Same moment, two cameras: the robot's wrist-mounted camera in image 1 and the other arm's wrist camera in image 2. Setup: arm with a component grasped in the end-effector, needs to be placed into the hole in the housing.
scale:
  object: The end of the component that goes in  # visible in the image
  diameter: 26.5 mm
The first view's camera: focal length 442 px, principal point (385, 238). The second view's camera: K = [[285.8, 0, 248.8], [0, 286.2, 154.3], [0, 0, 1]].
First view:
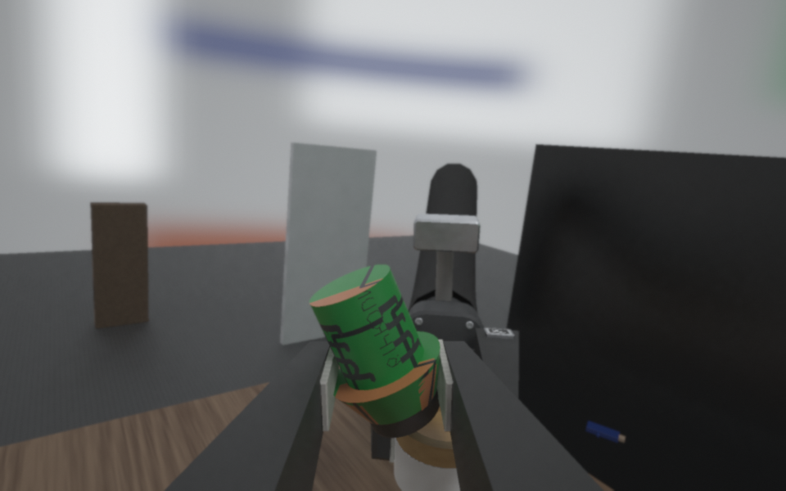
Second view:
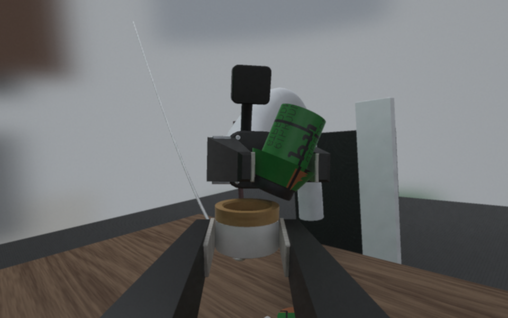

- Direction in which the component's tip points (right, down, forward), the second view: [-0.39, 0.92, -0.03]
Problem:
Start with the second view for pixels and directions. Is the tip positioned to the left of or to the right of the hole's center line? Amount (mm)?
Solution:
13 mm right
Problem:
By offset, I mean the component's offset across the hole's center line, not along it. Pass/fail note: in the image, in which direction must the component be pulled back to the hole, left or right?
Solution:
Left
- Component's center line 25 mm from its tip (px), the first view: (379, 352)
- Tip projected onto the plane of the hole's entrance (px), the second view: (270, 201)
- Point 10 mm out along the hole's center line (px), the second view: (247, 187)
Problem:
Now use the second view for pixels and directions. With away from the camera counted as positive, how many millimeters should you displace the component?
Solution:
-9 mm
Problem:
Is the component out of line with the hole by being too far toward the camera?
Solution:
No
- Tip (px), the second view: (270, 192)
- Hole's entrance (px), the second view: (247, 204)
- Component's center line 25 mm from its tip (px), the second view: (286, 154)
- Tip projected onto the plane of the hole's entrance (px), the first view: (406, 426)
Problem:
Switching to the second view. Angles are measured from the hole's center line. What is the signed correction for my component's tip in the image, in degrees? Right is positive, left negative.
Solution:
22.9°
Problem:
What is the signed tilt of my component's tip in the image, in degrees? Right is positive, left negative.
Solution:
-22.9°
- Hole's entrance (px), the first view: (445, 416)
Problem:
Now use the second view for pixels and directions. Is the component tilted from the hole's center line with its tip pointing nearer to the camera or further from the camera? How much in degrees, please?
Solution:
5.4 deg nearer
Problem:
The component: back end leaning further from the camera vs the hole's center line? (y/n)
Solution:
Yes
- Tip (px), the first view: (406, 412)
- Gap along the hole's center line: 6 mm
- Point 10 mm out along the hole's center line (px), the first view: (446, 392)
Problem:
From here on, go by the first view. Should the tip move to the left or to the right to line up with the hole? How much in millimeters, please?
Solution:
14 mm right
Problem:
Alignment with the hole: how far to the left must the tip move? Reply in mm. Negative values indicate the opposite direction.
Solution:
-14
